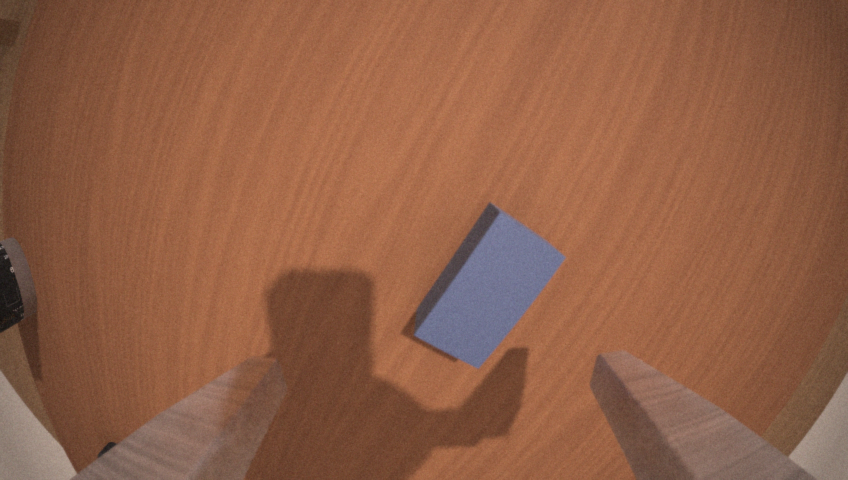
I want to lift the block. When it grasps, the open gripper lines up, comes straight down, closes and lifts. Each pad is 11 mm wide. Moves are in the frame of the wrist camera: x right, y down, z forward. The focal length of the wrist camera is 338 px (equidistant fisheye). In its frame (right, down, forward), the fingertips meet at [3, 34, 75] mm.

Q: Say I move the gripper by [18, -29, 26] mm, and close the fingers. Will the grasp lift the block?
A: Yes.
